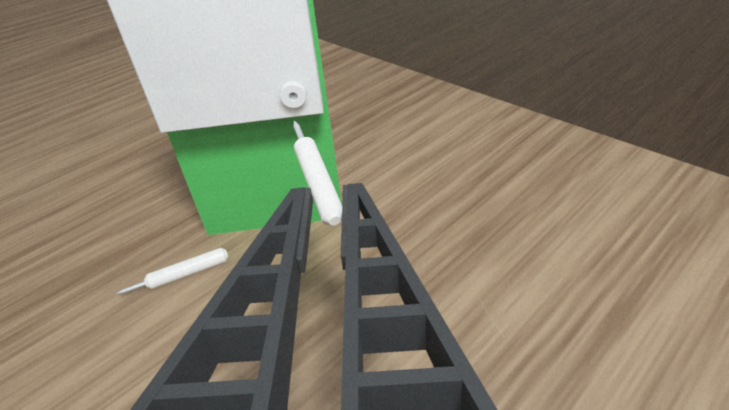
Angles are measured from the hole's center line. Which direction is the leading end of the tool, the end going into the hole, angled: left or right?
left
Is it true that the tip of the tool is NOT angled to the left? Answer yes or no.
no
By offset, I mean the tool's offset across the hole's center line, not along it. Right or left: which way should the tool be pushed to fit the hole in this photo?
It should be pushed to the left.
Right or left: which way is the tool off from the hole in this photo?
It's off to the right.
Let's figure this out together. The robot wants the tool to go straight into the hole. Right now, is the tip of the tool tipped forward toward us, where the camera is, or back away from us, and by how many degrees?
Forward toward us, 5 degrees.
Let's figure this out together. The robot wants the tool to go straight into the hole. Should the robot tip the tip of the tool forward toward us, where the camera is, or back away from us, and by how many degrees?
Back away from us, 5 degrees.
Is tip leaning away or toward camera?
toward
